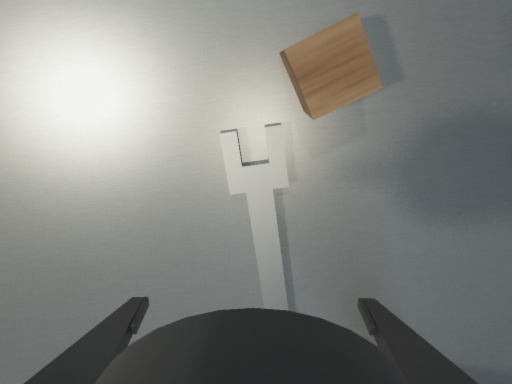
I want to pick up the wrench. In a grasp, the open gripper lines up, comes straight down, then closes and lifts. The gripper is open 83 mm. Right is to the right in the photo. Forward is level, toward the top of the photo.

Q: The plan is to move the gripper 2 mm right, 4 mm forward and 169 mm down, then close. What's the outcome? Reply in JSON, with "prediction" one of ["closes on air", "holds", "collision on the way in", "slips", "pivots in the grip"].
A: {"prediction": "pivots in the grip"}

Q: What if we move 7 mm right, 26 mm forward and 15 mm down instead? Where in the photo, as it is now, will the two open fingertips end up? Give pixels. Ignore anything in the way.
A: [169, 225] and [370, 226]

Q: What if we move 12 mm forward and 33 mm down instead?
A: [166, 235] and [340, 236]

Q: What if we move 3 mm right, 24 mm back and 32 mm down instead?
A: [178, 299] and [341, 300]

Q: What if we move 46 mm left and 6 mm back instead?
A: [37, 312] and [243, 313]

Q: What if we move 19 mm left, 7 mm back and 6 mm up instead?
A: [96, 326] and [310, 327]

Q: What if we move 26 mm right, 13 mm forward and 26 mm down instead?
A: [220, 239] and [402, 240]

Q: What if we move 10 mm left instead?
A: [122, 300] and [331, 301]

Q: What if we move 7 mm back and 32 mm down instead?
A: [169, 270] and [337, 271]
